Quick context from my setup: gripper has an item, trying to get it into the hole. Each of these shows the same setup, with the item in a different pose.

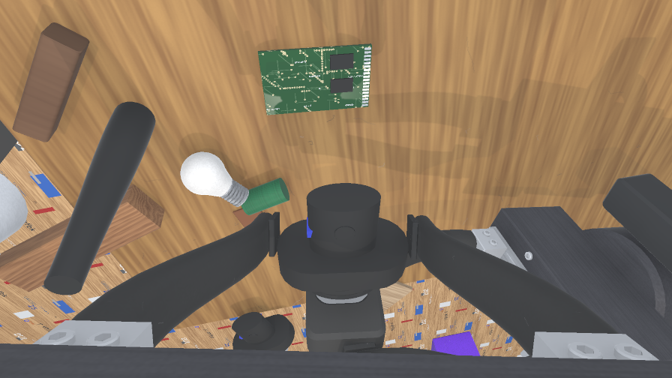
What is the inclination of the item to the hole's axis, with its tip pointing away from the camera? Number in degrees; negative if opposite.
-0.1

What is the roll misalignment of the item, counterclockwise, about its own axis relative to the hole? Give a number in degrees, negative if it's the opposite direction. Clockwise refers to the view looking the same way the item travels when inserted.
0.0

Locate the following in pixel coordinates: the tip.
[341, 290]

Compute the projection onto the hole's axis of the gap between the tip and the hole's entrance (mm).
0.2 mm

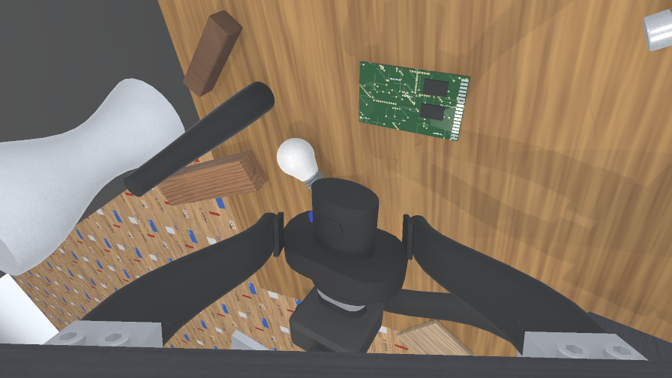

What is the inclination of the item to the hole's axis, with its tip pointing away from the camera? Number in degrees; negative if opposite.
0.0

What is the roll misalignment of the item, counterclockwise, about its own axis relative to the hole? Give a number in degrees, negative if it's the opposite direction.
0.0

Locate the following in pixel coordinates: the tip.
[342, 294]

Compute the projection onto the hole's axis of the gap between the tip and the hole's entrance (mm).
4.6 mm

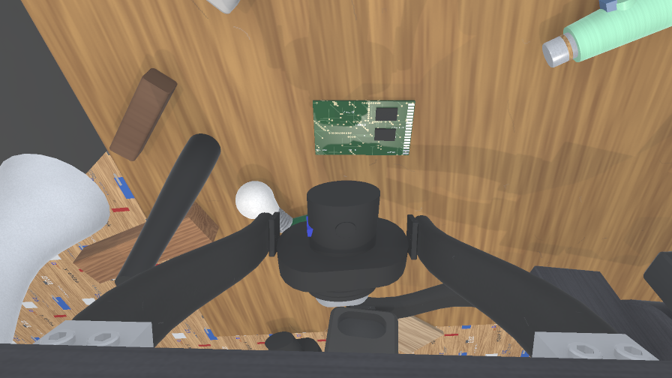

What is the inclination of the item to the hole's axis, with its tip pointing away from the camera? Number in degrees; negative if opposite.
0.0

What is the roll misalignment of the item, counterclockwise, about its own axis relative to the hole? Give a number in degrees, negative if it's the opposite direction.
12.8

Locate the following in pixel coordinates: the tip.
[341, 294]

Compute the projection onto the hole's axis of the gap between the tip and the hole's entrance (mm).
27.0 mm

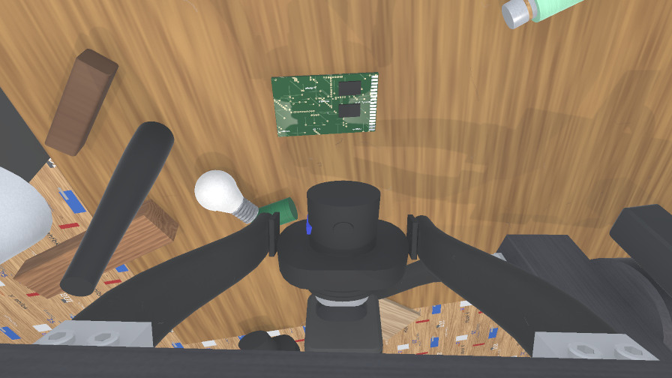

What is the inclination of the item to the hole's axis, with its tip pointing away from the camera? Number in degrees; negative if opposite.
-0.1

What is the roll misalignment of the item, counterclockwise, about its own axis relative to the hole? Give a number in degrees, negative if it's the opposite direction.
0.0

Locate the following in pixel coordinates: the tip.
[341, 294]

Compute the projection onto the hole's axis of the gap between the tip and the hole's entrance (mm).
11.0 mm

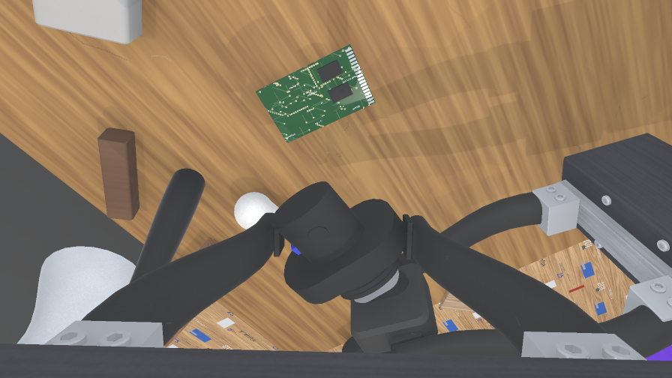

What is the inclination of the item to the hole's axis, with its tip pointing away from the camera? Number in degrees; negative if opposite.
0.8

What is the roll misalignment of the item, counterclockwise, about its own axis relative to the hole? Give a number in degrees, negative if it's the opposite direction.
10.2

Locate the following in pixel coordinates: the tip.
[375, 284]

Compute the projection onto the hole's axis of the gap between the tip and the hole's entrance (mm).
2.5 mm

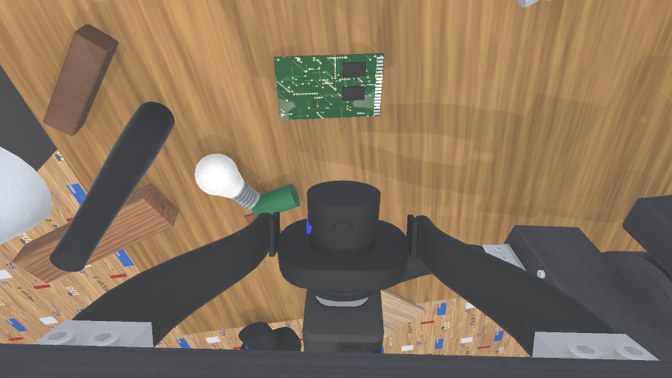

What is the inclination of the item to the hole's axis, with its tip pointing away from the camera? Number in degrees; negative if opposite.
0.0

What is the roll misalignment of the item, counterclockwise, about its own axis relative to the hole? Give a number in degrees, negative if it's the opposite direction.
0.0

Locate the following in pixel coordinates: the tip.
[341, 294]

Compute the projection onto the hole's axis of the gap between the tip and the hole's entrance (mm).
0.1 mm

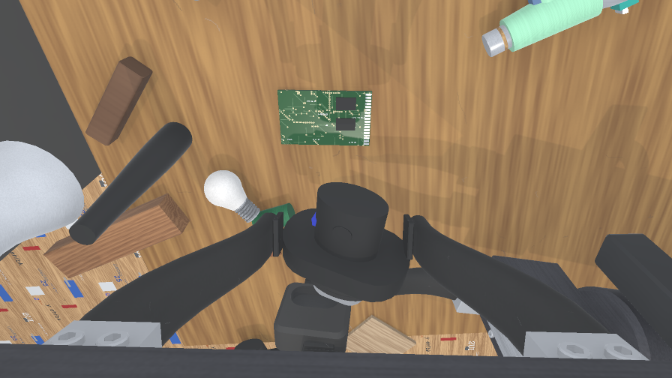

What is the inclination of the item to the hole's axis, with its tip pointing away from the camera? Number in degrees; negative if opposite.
13.1

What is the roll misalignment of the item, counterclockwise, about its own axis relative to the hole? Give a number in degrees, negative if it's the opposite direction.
-13.5

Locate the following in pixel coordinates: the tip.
[338, 288]

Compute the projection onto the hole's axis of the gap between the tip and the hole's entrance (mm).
16.3 mm

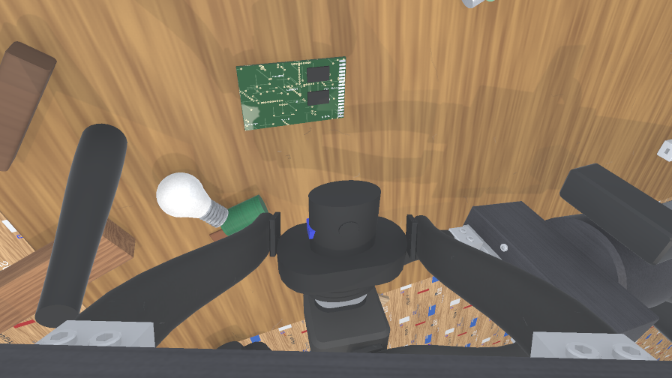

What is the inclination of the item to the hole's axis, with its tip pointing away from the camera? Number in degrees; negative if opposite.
0.1

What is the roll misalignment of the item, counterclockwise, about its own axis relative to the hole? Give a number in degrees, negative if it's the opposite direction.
0.0

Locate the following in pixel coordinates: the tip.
[340, 294]

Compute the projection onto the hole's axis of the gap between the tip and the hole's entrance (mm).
2.7 mm
